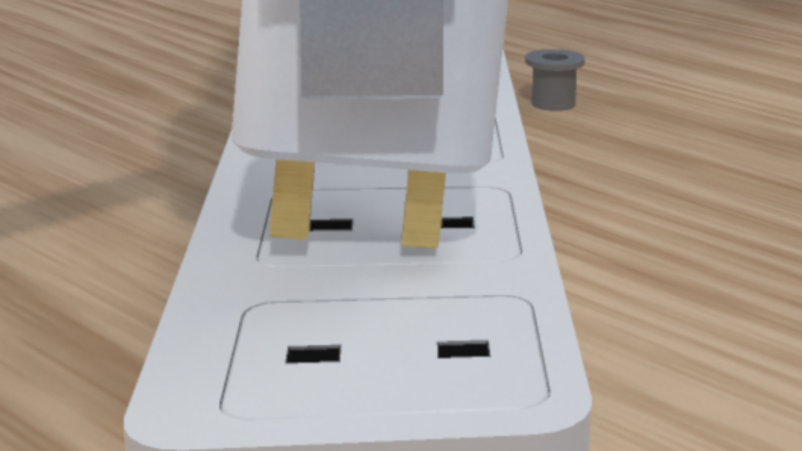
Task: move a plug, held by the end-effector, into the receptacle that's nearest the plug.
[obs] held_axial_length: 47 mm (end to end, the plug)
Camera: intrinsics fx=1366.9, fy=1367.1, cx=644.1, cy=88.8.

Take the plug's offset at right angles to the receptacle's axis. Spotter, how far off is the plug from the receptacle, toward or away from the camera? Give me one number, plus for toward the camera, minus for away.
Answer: +14.9 mm
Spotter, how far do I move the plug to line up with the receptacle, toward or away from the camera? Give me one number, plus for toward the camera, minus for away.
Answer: -14.9 mm
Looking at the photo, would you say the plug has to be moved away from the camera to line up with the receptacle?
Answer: Yes
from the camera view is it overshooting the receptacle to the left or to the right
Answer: to the left
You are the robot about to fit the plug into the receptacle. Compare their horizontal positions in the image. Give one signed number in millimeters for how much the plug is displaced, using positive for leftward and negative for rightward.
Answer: +6.5 mm
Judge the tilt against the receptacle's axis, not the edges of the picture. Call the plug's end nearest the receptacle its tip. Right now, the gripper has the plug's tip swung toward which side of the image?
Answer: Left
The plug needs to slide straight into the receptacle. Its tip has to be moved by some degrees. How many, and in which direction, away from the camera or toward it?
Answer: 7 degrees, away from the camera.
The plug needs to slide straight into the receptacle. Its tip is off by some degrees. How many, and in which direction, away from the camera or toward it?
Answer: 7 degrees, toward the camera.
